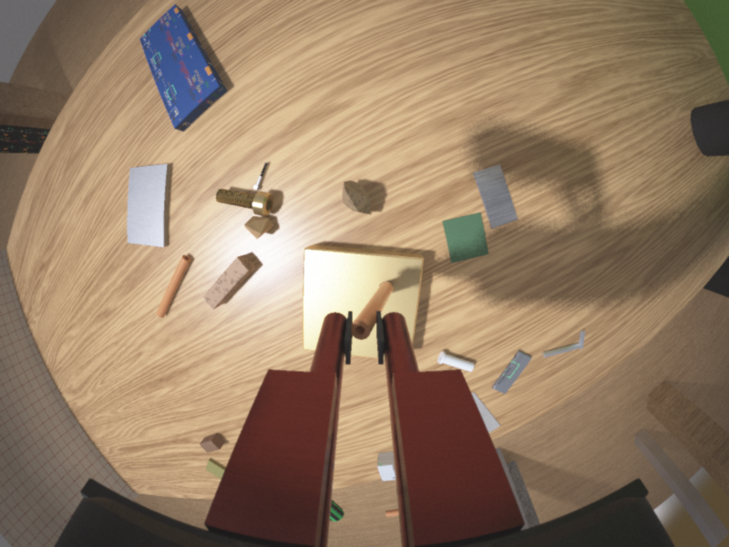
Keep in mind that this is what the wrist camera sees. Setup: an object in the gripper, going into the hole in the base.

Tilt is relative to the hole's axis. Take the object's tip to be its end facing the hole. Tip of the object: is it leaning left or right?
Right.
